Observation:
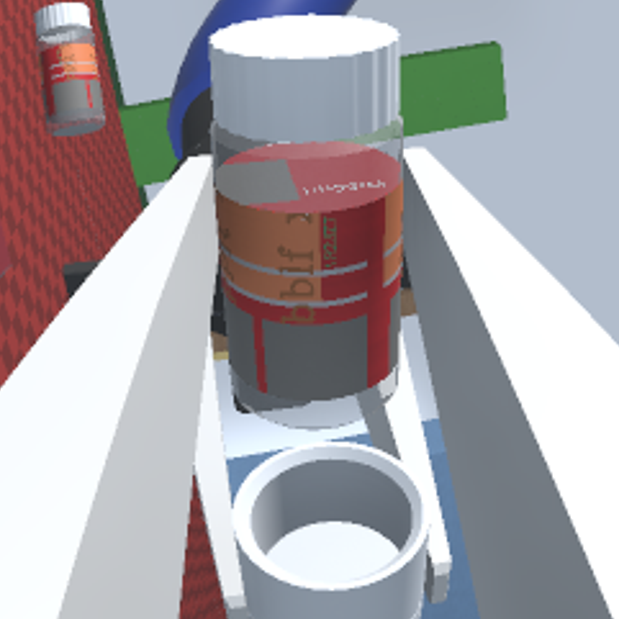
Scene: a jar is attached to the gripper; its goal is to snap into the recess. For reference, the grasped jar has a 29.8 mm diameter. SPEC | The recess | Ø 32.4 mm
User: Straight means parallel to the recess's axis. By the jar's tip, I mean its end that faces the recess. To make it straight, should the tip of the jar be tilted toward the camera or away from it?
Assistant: The tip should be tilted 5° away from the camera.
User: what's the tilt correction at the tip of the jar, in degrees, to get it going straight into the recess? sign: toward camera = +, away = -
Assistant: -5°
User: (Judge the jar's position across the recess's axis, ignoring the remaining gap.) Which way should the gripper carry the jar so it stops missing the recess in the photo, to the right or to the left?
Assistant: It should carry it to the right.
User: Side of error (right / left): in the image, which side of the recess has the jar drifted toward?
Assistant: Left
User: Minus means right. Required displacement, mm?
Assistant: -2.1 mm
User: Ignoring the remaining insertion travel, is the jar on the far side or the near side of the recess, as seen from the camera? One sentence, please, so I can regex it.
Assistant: It is on the far side.
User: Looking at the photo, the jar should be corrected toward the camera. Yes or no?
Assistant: Yes
